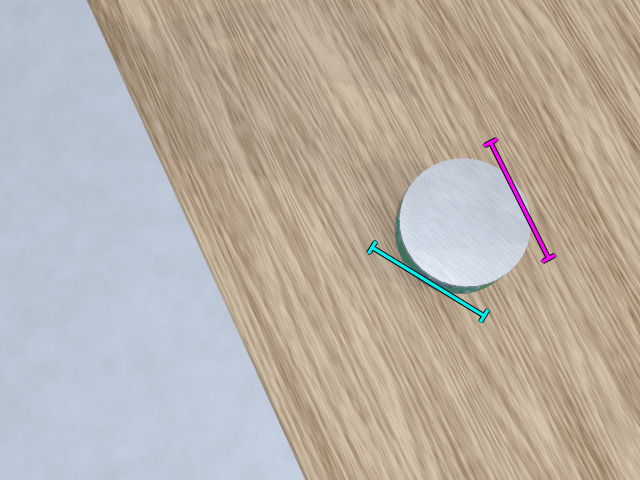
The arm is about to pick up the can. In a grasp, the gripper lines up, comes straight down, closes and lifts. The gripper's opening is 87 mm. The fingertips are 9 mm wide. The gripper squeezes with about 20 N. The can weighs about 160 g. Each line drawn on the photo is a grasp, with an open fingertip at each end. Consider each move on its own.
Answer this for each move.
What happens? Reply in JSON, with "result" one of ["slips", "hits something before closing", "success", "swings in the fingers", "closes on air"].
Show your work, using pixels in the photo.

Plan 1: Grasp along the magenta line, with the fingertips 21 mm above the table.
Open fingertips: (490, 142) and (548, 258)
Way in: clear.
The fingers overlap it by 14 mm from their tips.
They meet a corner or a slope.
That's too steep for friction to hold.
Answer: {"result": "slips"}

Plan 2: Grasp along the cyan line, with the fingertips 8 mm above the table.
Open fingertips: (372, 247) and (484, 315)
Way in: clear.
The fingers overlap it by 27 mm from their tips.
They meet a corner or a slope.
That's too steep for friction to hold.
Answer: {"result": "slips"}
